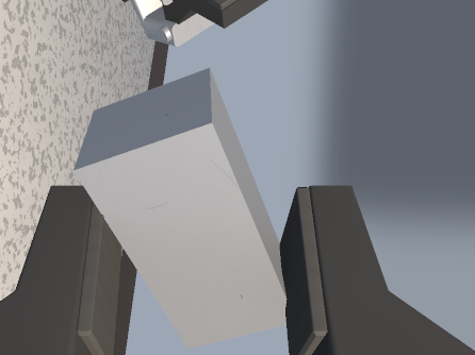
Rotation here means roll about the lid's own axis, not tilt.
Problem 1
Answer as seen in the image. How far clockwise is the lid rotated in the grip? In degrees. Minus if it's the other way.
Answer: -21
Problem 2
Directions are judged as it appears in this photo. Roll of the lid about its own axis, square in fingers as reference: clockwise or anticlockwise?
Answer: anticlockwise
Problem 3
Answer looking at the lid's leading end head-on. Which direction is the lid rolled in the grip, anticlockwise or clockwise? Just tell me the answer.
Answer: clockwise
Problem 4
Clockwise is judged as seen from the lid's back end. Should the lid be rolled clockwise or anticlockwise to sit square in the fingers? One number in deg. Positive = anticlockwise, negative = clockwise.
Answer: -21
